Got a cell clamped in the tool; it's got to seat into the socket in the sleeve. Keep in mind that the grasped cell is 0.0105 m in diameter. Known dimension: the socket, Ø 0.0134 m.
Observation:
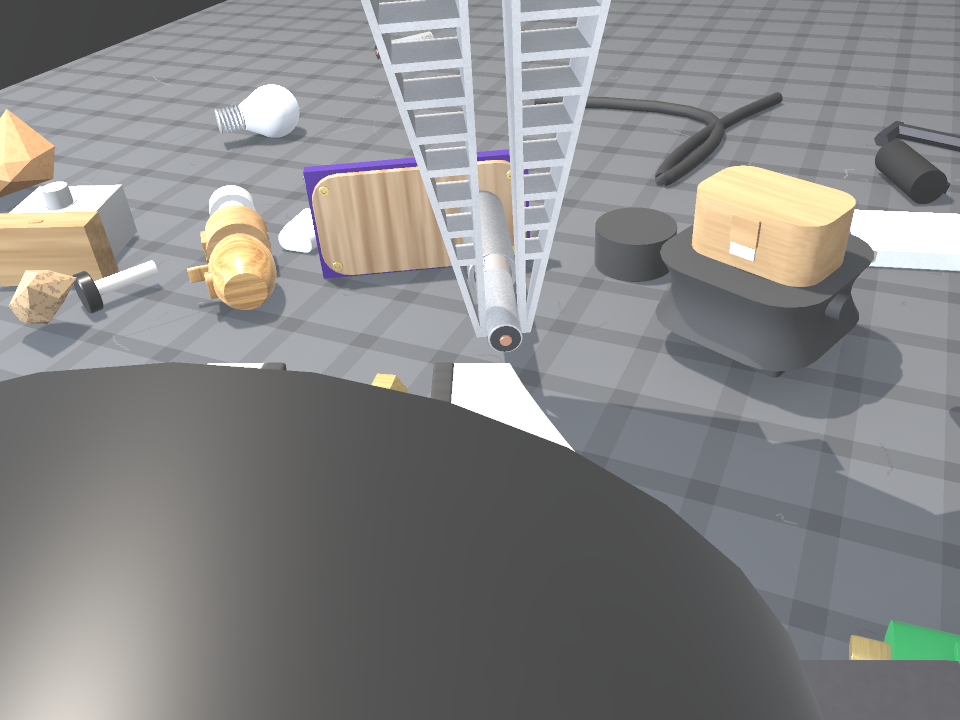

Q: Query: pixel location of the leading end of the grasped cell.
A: [493, 266]

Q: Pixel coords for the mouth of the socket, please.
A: [493, 275]

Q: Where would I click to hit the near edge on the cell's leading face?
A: [491, 253]

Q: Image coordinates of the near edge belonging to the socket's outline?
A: [490, 258]

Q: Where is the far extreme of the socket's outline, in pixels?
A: [496, 291]

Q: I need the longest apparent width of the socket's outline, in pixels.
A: 38

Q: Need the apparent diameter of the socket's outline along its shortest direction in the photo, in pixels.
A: 33

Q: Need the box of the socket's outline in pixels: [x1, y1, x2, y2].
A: [474, 258, 512, 291]

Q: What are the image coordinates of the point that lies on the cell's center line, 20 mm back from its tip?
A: [498, 297]

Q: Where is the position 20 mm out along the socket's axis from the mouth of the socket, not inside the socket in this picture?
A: [498, 305]

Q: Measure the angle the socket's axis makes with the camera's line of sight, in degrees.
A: 31

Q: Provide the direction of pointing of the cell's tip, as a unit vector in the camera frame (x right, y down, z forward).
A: [-0.07, -0.59, 0.80]

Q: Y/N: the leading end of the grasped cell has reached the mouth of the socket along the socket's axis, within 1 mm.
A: yes

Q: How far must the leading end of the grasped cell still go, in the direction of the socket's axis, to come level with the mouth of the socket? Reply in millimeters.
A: 0 mm

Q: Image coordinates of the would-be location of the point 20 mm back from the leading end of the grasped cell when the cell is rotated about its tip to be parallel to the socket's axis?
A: [499, 296]

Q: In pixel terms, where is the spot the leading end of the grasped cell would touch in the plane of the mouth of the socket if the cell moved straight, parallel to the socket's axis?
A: [493, 266]

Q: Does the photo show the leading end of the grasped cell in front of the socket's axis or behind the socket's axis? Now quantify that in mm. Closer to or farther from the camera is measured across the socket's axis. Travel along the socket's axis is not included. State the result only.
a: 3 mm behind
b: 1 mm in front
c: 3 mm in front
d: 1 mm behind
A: c

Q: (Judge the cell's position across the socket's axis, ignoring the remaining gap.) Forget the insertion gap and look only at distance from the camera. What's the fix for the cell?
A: Move it away from the camera.

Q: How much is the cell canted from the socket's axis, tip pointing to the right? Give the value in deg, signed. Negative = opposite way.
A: 1

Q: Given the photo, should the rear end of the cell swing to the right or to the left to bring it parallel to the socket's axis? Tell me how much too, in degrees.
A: 1° right

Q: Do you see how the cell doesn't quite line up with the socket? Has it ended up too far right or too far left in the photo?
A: It's ended up too far right.

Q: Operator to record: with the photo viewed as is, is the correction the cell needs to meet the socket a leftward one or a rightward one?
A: Leftward
